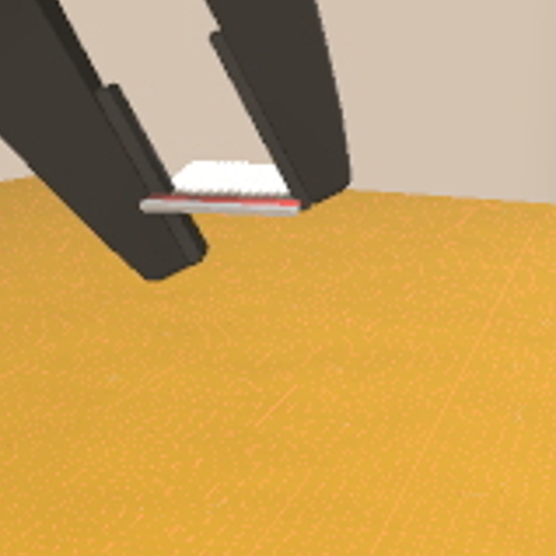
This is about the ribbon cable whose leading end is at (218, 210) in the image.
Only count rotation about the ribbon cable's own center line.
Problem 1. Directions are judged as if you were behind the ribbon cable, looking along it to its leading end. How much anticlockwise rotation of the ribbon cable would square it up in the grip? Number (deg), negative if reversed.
-29

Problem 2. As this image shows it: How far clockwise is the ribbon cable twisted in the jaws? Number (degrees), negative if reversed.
29

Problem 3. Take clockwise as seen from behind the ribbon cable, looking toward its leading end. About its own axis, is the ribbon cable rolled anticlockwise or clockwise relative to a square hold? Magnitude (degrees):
Anticlockwise, 29°

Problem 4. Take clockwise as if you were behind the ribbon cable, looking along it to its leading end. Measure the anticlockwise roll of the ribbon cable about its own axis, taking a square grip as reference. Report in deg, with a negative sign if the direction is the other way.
29
